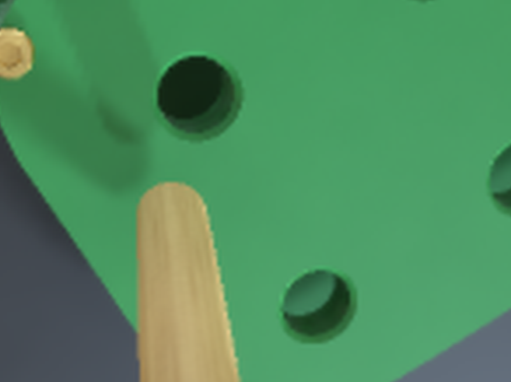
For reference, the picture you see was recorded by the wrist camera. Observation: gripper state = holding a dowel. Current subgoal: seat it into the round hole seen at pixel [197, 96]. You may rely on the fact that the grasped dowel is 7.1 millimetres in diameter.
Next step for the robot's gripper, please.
Swing the dowel's tail end 9° to the right, pivoting on its leading end. Shift the dowel 0.0027 m to the right and 0.0110 m toward the top of the picture. Then guide it straight in.

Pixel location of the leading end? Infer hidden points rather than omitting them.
(171,214)

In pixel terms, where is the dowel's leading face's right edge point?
(201,217)

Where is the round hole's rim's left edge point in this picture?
(158,94)

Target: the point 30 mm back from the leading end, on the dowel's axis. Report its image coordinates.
(186,353)

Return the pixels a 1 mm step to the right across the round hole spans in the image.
9.6

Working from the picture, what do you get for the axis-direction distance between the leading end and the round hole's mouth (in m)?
0.0048 m

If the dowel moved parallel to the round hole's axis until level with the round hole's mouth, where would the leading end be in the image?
(162,198)
